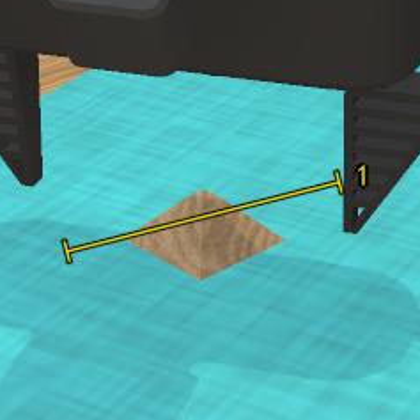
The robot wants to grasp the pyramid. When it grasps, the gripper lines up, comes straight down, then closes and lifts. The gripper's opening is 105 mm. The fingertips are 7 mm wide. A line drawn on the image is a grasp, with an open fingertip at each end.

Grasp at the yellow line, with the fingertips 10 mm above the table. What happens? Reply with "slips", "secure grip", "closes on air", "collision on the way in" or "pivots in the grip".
slips
